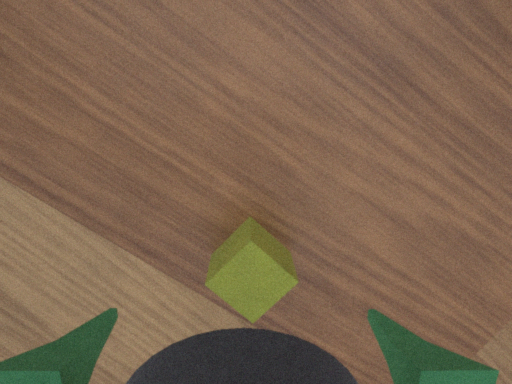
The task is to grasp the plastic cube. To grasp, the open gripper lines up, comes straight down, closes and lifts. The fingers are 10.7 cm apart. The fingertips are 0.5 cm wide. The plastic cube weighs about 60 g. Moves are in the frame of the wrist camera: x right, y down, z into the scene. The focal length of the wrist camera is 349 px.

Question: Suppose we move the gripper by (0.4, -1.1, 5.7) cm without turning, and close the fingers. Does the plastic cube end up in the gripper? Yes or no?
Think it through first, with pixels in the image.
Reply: Open fingertips: (162, 259) and (343, 261)
Their height above the table: 4.3 cm
Way in: clear.
Between the pads: nothing. They close 0.2 cm short of it.
Answer: No

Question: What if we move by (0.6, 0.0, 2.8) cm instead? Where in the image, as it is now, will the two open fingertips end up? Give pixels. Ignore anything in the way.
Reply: (151, 293) and (362, 294)

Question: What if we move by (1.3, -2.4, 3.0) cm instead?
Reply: (166, 244) and (373, 246)
